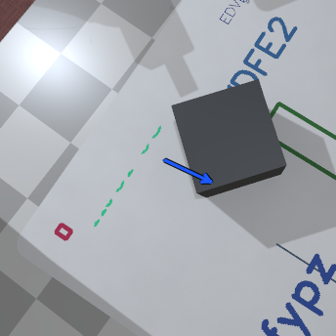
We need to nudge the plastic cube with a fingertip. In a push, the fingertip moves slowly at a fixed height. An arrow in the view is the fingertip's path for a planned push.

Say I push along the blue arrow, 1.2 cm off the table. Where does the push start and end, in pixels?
From [165, 160] to [210, 181]

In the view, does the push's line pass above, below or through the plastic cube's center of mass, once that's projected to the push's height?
Below it

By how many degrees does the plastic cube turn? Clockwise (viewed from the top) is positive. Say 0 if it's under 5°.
-19
